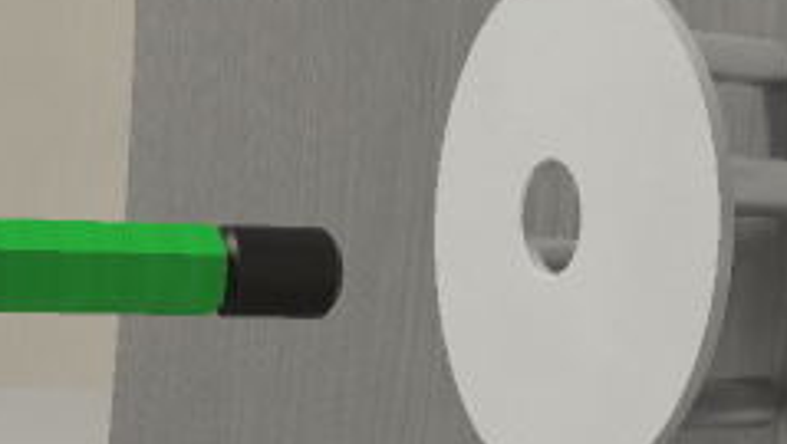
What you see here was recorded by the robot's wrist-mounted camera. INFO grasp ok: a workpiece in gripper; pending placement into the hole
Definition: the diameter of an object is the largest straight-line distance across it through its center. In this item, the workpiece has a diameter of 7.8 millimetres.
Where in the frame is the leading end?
(329, 273)
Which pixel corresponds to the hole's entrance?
(548, 218)
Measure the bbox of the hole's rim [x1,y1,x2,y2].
[520, 161, 579, 275]
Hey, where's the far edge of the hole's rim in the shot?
(520, 218)
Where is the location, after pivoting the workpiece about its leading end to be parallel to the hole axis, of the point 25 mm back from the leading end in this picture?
(54, 266)
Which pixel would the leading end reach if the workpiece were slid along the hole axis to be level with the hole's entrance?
(542, 278)
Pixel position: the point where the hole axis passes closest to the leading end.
(334, 210)
